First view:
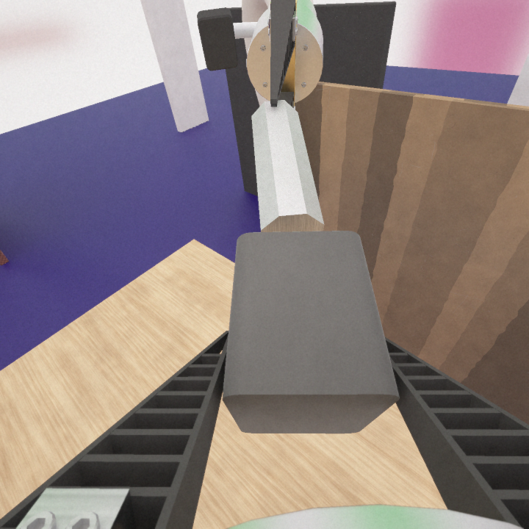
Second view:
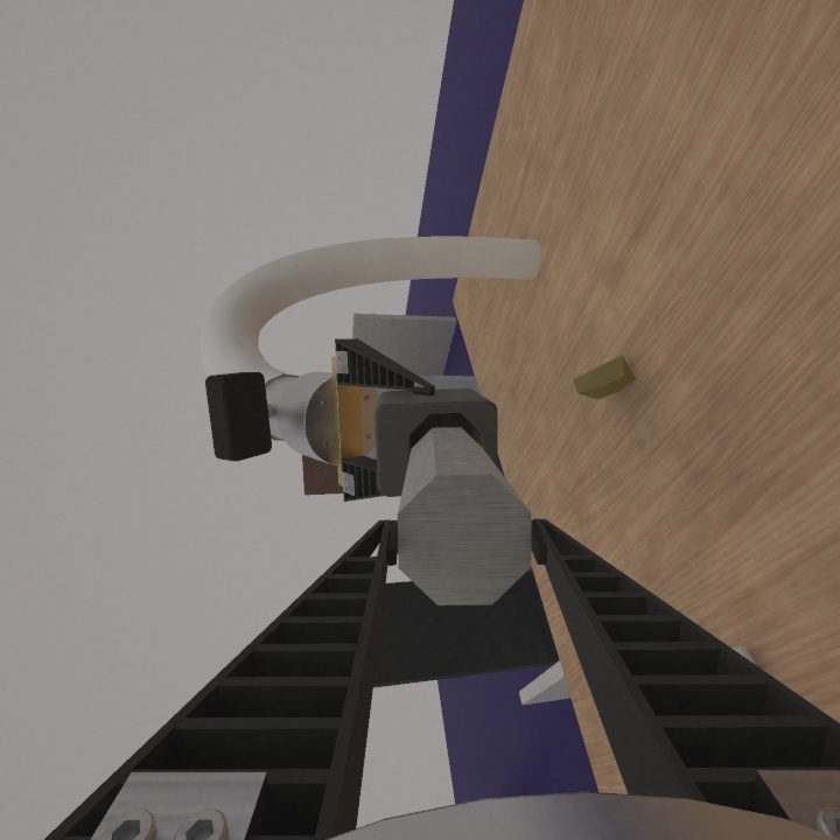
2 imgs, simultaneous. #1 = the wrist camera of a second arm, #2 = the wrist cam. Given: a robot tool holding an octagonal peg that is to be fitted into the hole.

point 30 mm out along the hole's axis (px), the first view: (292, 240)
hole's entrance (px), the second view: (446, 449)
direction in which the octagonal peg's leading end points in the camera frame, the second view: [0.01, -0.08, 1.00]
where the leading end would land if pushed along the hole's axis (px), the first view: (294, 278)
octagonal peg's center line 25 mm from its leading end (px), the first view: (287, 206)
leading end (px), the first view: (292, 235)

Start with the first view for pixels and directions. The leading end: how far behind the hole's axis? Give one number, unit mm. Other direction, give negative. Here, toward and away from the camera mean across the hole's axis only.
-3.1
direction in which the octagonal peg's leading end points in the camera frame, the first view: [0.07, 0.83, -0.56]
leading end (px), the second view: (447, 462)
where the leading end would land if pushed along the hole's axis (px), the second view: (441, 449)
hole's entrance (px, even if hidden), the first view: (294, 281)
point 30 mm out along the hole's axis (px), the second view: (452, 462)

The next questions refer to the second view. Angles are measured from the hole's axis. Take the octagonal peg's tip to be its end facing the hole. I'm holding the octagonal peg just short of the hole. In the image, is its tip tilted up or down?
Down
